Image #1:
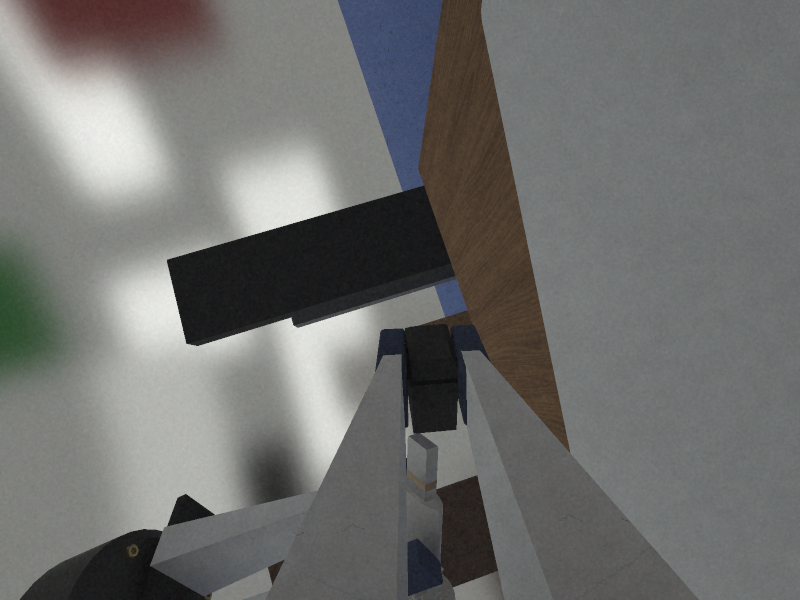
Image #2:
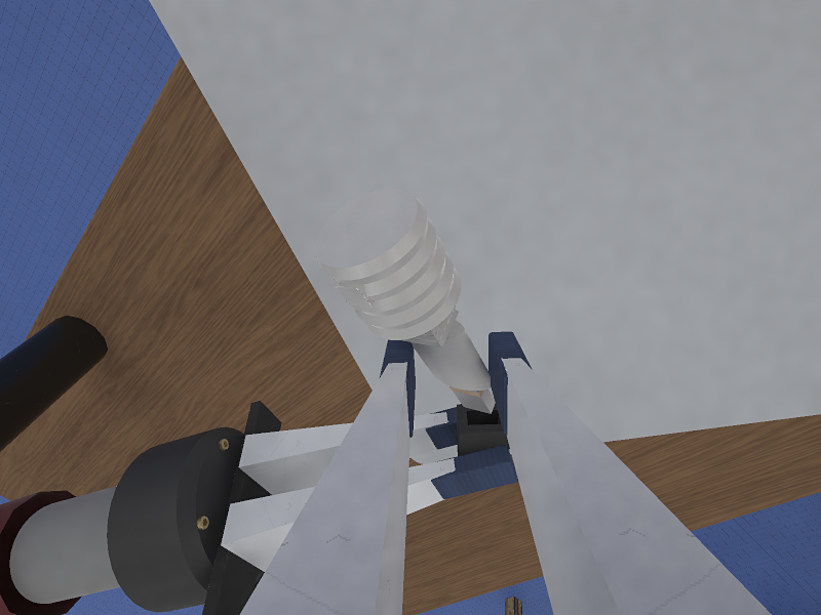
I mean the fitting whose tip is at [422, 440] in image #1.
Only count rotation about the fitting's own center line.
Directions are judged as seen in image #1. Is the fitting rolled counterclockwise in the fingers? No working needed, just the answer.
yes
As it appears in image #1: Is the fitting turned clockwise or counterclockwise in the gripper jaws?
counterclockwise
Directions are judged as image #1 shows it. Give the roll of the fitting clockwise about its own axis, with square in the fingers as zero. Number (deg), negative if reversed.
-27
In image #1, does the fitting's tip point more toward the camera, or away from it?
toward
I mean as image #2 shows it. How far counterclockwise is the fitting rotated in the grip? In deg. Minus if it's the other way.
-27
